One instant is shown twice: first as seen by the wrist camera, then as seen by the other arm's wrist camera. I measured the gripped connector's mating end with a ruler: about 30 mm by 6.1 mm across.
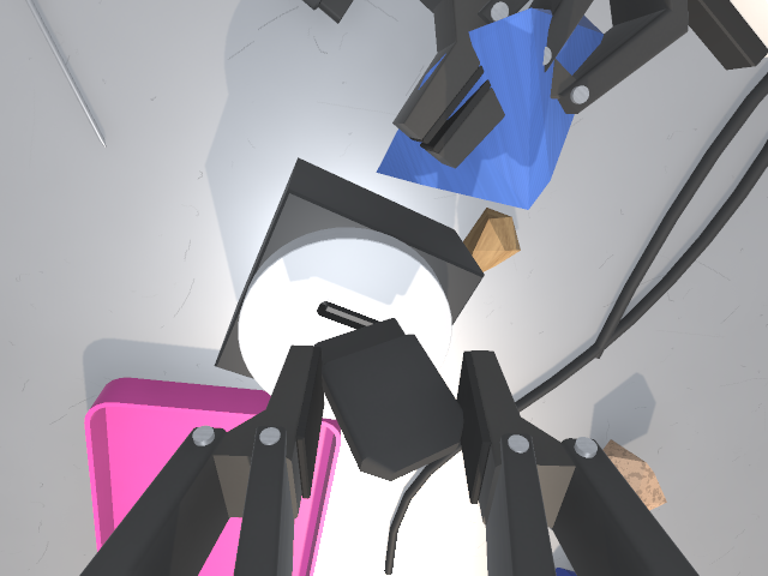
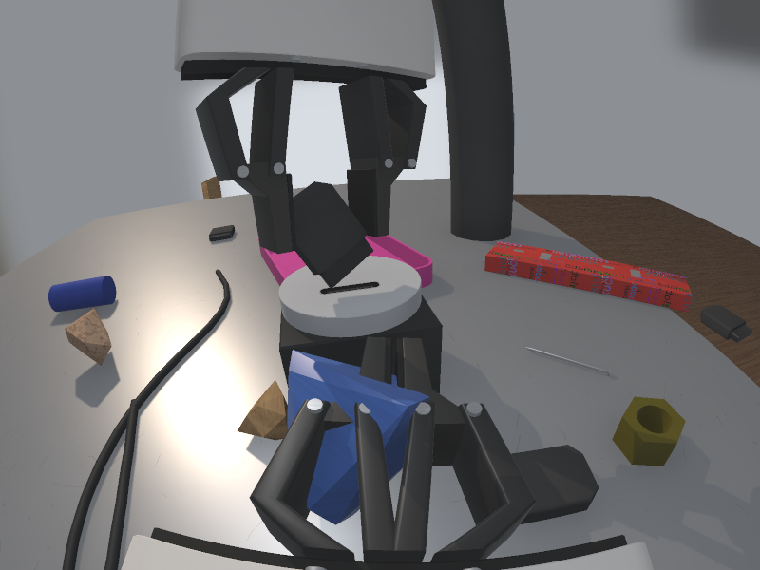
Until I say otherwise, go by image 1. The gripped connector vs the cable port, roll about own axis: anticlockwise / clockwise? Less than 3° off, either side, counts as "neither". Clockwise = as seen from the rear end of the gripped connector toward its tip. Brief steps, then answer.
Across its tip, its midline runs from x=312, y=348 to x=395, y=321
Matched to the cable port, that would run from x=317, y=335 to x=389, y=333
So it's rolled about 25° anticlockwise
=> anticlockwise
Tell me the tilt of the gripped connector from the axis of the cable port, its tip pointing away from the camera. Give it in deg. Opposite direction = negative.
-25
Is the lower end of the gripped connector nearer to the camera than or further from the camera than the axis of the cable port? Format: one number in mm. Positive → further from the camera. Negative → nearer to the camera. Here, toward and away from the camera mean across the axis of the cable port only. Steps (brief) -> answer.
Image 1: tip at x=355, y=334, cable port at x=358, y=321
Image 2: tip at x=352, y=268, cable port at x=349, y=287
Let g be the gap along the axis, d the offset away from image 1's camera, and s the offset to the right in image 1
s ≈ -1.4 mm
In image 1 it looks 4.1 mm out along the axis: 0.52 g + 0.86 d + 0.01 s = 4.1
In image 2 it looks 9.4 mm out along the axis: 0.9 g + 0.36 d - 0.24 s = 9.4
Solving: g = 10.8 mm, d = -1.7 mm
=> -1.7
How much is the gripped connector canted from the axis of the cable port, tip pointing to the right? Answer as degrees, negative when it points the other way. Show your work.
Tip at x=355, y=334
30 mm back along its center line: x=398, y=413
If it were straight, that would be at x=360, y=394
The difference has a component of 37.8 px to the right
At about 3.56 px/mm, that's 37.8 / 3.56 = 10.6 mm
Its rear end leans asin(10.6 / 30) = 21° that way, so its tip points to the left
=> -21
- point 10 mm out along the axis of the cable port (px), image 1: x=359, y=337
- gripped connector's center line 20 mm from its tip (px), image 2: x=328, y=236
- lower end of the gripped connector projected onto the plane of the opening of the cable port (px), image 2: x=353, y=287
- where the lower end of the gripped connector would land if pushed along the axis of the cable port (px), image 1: x=354, y=317
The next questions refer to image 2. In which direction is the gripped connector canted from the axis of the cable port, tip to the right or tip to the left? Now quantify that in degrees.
31° right
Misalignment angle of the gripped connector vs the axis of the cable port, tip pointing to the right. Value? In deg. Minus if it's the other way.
31
